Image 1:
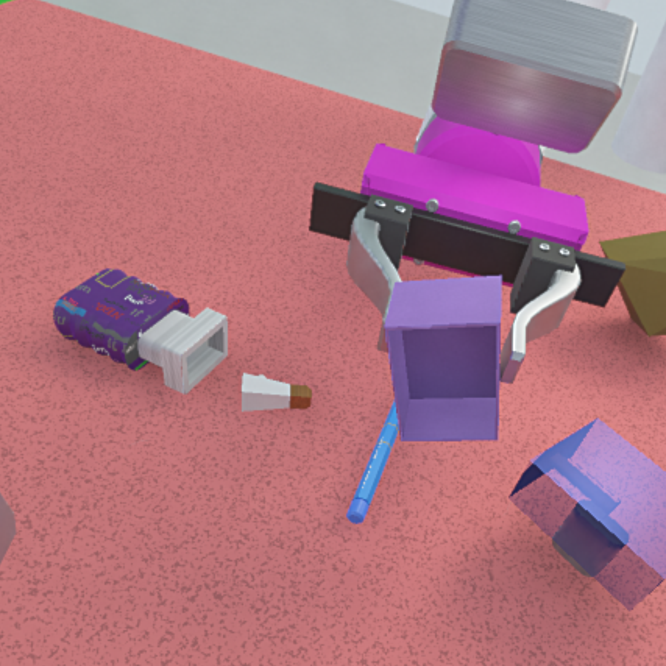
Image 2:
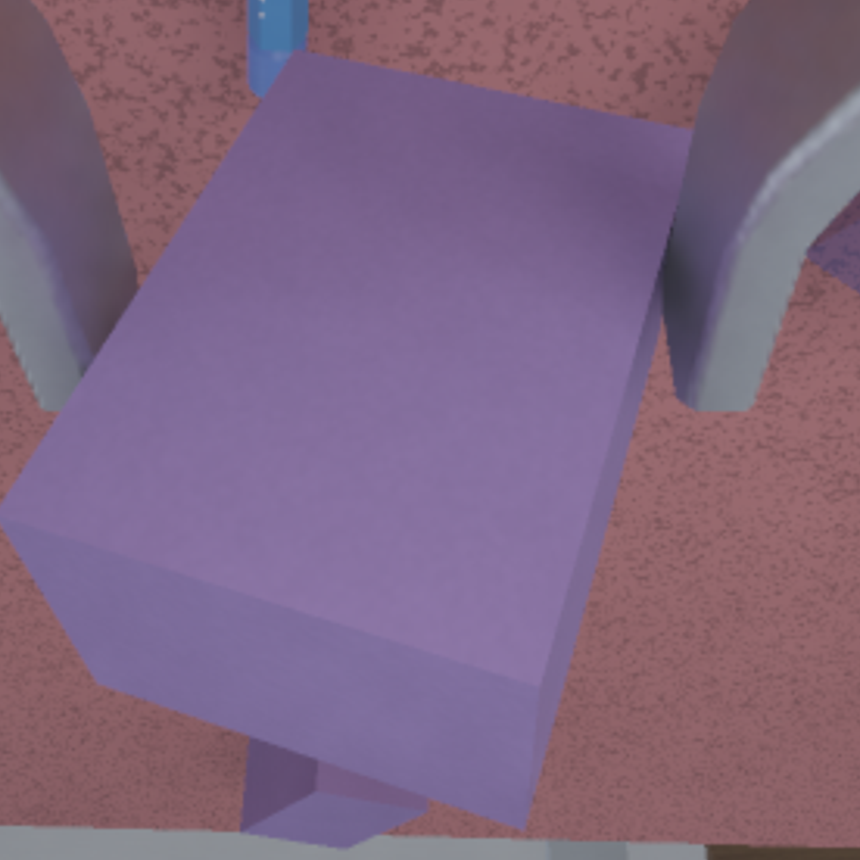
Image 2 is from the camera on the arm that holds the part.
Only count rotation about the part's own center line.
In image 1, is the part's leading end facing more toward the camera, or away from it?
Toward
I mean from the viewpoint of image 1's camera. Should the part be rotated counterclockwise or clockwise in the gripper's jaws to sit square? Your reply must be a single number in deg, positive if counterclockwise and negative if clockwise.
-18
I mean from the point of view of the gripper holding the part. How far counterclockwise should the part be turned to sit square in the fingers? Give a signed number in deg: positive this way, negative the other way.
+18
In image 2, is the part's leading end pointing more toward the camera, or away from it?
Away
